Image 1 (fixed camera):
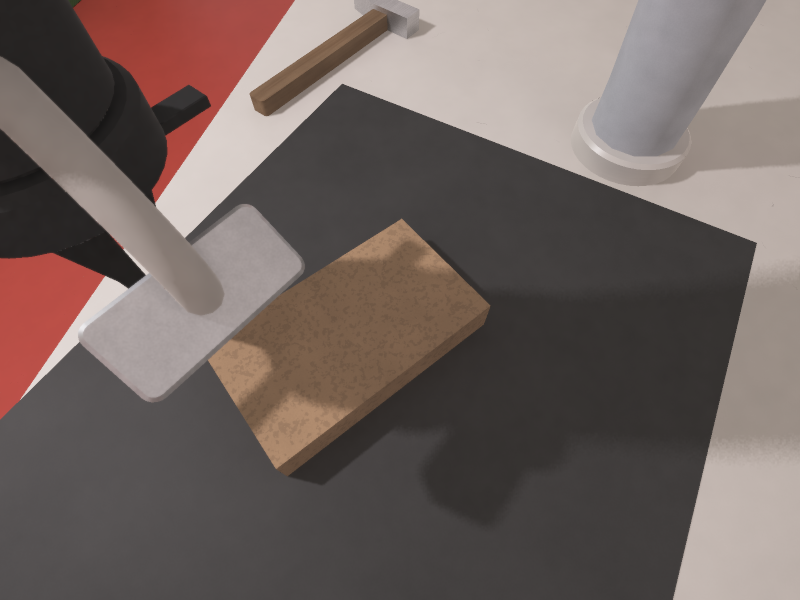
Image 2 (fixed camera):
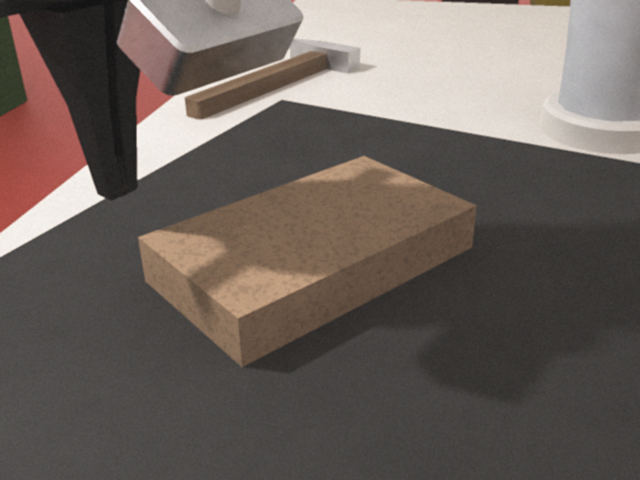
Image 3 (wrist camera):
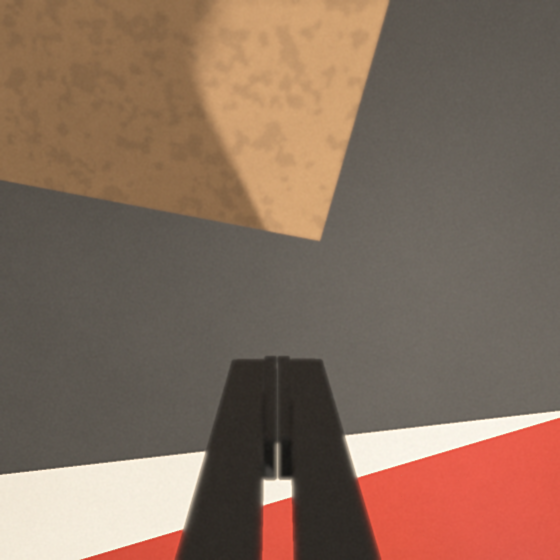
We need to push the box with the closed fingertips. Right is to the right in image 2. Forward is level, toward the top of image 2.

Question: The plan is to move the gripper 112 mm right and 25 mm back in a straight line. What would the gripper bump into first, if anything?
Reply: Nothing
